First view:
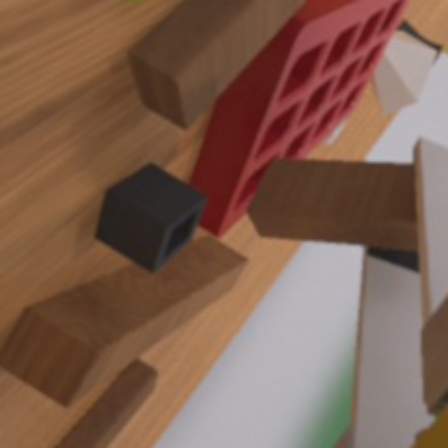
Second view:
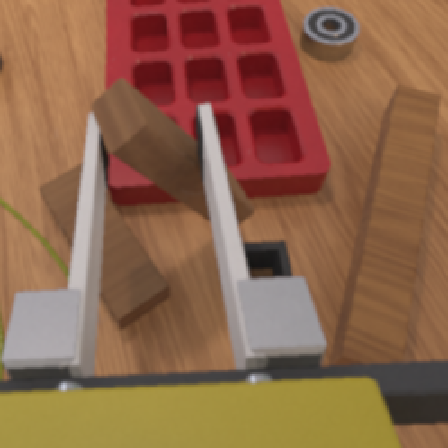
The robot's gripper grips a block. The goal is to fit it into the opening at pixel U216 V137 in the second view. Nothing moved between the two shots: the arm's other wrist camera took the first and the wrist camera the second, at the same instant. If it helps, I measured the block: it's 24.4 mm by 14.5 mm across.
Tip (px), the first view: [268, 196]
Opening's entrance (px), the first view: [279, 130]
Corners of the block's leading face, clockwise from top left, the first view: [274, 155], [288, 185], [261, 239], [244, 210]
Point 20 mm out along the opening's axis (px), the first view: [322, 156]
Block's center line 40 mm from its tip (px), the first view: [384, 203]
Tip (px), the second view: [226, 199]
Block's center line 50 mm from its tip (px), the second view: [153, 142]
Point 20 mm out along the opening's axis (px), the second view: [218, 111]
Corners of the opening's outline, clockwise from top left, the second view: [191, 113], [233, 110], [243, 164], [197, 167]
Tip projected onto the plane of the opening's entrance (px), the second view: [224, 218]
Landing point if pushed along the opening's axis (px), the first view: [224, 170]
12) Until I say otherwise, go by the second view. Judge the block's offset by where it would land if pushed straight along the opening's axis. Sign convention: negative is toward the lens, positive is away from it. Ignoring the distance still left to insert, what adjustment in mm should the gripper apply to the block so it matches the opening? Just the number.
40.4
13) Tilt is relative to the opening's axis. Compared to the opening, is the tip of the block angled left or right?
Right.
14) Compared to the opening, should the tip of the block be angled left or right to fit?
Left.
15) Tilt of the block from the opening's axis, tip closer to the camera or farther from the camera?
Farther
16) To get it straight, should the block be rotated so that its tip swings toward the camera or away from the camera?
Toward the camera
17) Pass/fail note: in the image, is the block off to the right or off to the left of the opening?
Off to the right
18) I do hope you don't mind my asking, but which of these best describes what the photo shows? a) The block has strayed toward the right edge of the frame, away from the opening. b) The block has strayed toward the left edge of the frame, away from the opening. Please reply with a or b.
a
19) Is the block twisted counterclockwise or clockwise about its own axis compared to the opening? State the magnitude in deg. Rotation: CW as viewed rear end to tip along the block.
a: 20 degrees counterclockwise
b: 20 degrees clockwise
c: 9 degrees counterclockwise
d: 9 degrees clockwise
a
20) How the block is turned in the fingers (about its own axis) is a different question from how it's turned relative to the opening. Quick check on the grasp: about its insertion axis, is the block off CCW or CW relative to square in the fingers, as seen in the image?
CCW
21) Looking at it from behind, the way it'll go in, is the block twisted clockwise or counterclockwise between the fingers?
counterclockwise
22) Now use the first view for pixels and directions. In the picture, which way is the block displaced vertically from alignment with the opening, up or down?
Down
